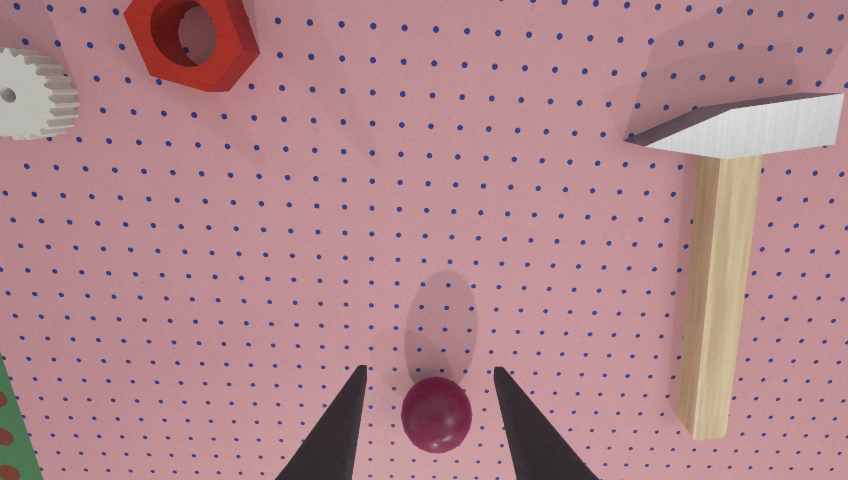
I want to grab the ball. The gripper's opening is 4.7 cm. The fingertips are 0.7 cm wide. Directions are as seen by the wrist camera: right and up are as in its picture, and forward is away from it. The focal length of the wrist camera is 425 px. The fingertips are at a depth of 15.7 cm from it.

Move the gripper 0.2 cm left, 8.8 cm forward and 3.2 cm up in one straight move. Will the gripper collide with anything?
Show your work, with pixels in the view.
Path of the gripper's tip: (430, 372) to (425, 269)
Height above the table: 6.9 cm to -2.4 cm
After 7.0 cm, a finger hits the table at (475, 293).
Answer: Yes.
